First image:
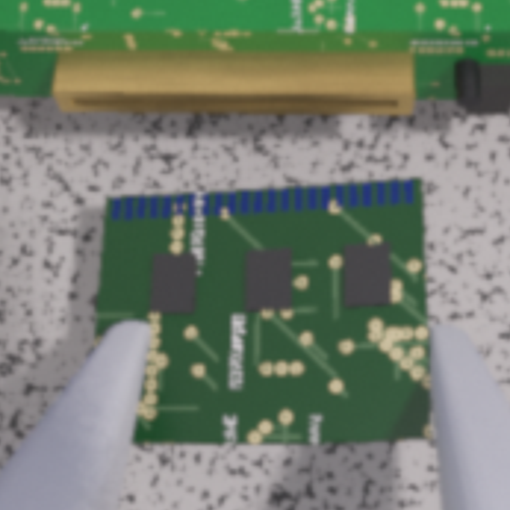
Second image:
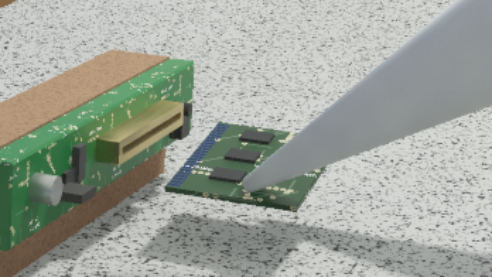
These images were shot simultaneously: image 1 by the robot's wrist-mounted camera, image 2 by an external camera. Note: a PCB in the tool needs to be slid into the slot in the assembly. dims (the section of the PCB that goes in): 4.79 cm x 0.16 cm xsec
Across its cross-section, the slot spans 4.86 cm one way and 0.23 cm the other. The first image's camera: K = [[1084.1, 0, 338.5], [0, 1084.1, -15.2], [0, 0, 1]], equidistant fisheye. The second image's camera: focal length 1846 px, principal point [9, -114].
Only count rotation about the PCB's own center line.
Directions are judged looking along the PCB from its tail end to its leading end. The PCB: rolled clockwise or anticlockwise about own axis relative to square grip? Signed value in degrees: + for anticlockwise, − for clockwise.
10
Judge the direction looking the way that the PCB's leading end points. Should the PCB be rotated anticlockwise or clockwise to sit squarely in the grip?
Clockwise
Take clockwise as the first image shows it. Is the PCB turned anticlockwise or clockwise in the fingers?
Anticlockwise
